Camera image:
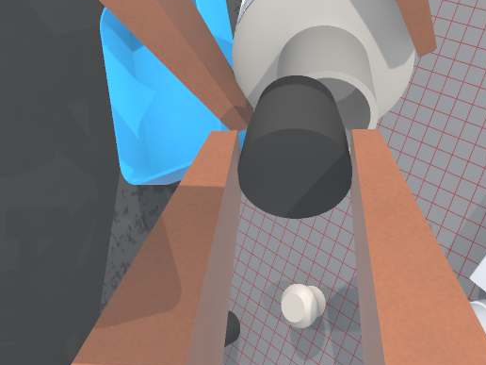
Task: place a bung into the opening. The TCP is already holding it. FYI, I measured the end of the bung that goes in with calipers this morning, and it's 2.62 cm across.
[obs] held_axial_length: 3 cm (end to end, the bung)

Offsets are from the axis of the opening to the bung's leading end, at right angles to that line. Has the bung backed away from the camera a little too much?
No

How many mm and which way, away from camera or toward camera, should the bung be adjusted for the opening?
7.3 mm away from the camera.

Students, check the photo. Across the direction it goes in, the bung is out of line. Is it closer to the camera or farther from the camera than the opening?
Closer

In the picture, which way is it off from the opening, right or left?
left

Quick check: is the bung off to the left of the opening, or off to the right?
It's off to the left.

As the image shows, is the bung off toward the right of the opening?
No
